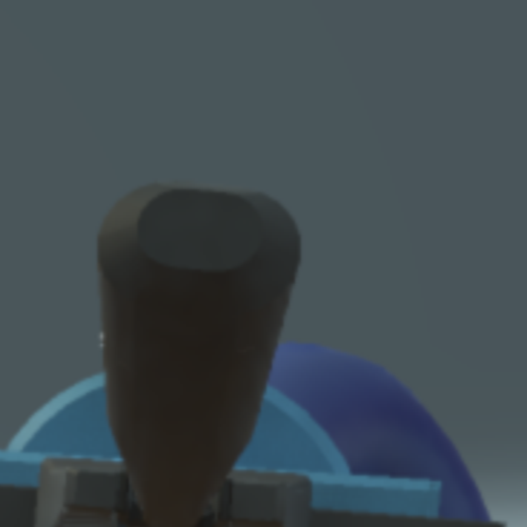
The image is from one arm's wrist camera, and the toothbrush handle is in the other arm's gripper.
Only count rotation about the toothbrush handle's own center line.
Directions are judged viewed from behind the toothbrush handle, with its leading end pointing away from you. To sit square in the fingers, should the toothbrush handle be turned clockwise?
yes
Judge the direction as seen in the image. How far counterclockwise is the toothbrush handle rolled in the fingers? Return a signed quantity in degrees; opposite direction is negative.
-5
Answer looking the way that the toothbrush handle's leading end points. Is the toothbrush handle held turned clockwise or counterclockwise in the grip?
counterclockwise
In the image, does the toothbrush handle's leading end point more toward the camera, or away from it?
toward
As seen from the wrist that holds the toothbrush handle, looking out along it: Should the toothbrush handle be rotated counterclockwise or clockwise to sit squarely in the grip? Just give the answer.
clockwise
